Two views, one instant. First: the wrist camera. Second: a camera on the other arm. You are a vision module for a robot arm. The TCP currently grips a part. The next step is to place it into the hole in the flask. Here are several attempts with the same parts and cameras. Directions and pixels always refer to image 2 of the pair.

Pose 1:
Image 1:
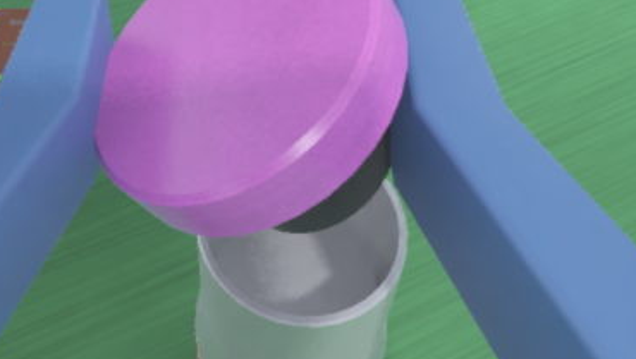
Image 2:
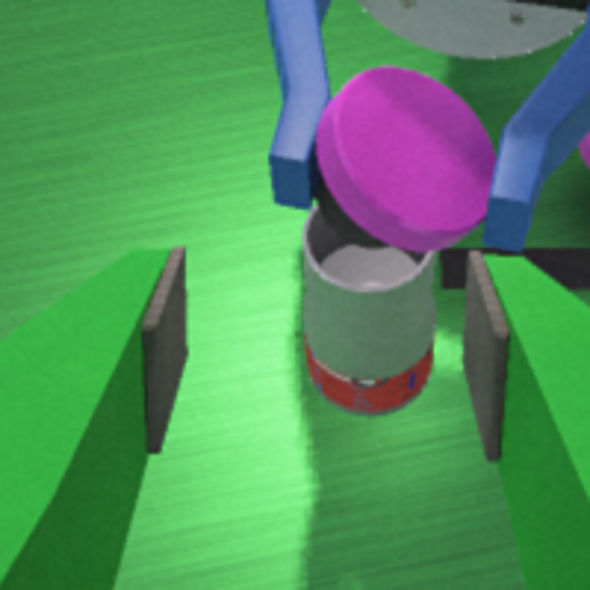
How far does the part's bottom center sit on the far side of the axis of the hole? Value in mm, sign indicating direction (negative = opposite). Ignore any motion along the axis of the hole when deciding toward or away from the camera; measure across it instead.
-1.9

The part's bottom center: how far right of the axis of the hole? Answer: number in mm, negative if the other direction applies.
-1.4

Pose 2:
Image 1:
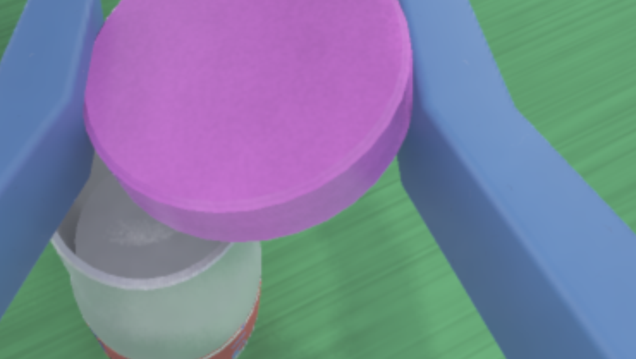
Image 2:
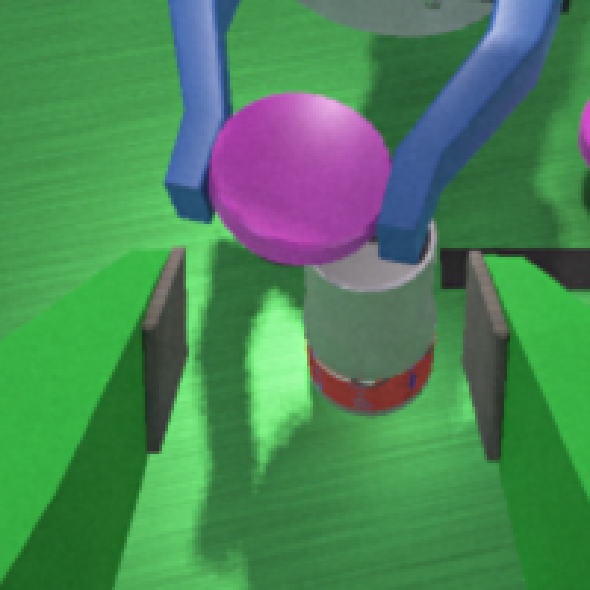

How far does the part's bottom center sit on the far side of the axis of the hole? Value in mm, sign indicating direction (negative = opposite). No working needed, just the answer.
+3.4

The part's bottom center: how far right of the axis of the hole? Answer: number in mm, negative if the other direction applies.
-21.2

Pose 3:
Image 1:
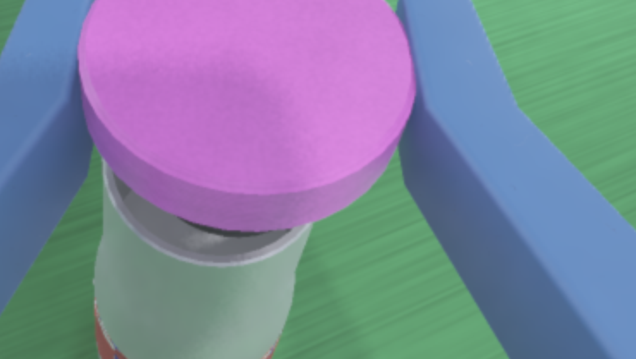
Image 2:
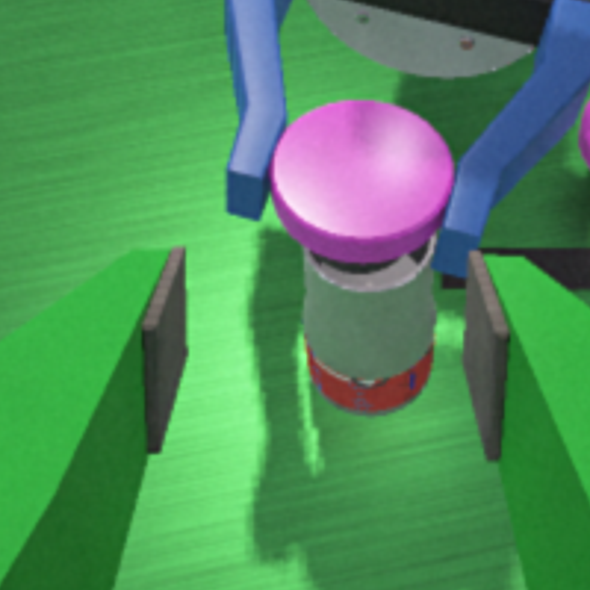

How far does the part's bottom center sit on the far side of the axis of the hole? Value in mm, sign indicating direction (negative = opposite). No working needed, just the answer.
+0.7

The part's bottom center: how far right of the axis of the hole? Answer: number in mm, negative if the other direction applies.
-2.7

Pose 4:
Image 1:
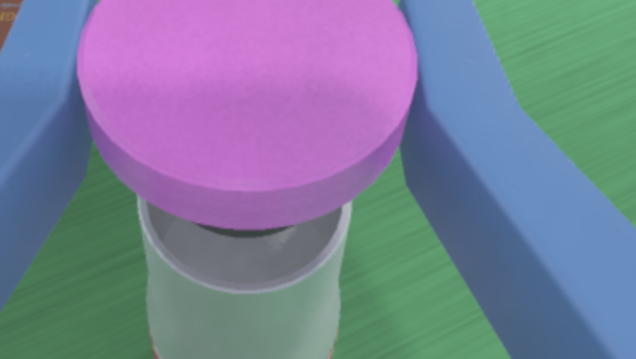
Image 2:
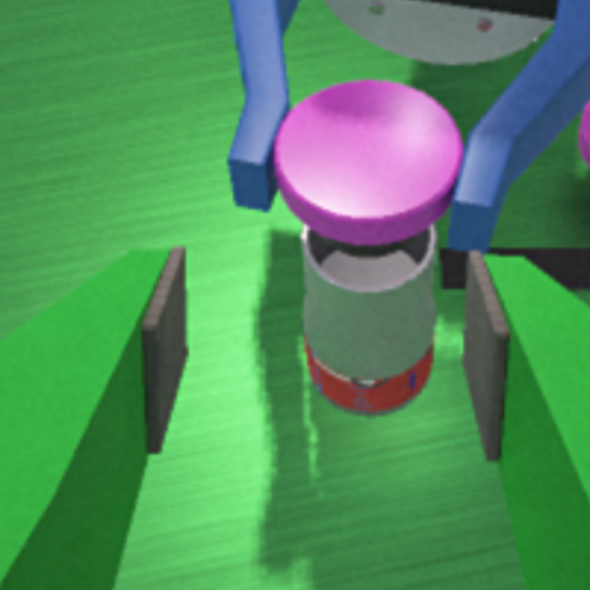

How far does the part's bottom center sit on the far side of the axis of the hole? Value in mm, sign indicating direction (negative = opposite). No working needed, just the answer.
0.0

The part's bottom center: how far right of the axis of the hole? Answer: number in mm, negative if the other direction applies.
0.0

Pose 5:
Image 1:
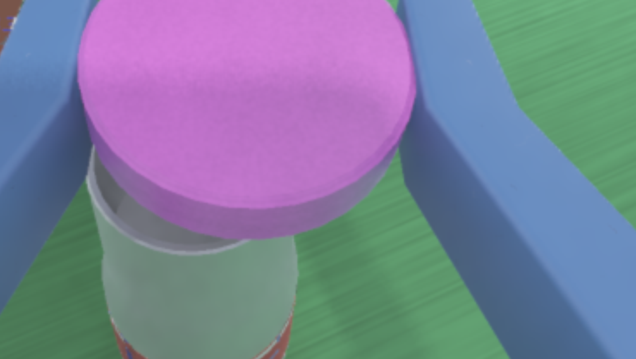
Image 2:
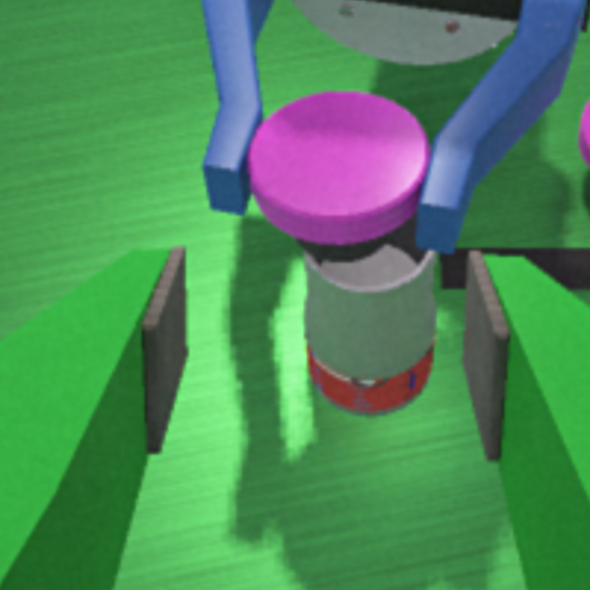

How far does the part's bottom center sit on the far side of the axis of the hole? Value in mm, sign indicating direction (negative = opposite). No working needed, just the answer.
+3.1

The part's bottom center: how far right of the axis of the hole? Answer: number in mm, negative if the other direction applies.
-6.9
